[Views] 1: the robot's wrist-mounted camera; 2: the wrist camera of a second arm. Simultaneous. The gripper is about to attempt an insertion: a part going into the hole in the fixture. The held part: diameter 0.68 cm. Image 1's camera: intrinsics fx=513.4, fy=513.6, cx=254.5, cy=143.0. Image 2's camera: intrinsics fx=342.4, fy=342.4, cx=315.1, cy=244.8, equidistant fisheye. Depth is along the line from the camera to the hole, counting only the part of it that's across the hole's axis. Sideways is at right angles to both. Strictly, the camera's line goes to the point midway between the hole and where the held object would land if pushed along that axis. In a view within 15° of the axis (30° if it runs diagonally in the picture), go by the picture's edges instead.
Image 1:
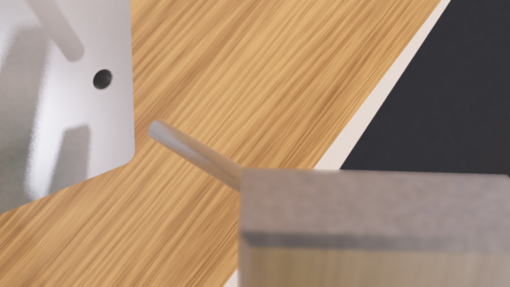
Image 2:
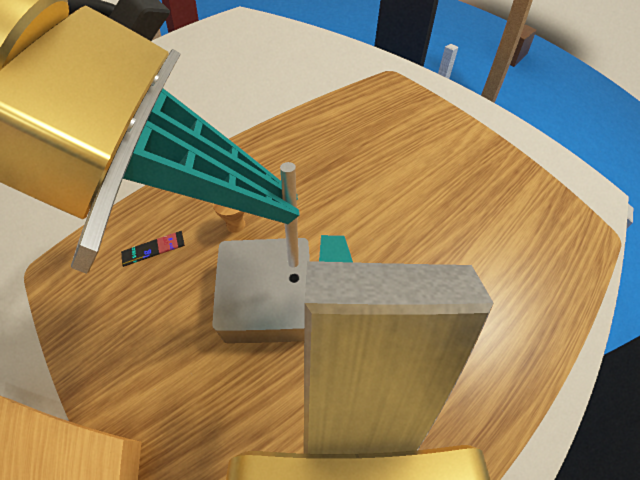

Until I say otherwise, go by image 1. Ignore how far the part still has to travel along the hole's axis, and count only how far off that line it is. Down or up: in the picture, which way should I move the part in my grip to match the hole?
up

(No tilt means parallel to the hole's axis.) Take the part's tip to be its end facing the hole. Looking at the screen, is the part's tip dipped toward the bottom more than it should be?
Yes

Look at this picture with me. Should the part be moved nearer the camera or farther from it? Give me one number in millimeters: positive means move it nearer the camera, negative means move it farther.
+4 mm

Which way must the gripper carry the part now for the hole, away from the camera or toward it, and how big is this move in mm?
Toward the camera, 4 mm.

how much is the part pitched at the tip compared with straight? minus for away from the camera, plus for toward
-2°

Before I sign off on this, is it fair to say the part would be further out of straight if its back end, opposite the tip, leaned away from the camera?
No
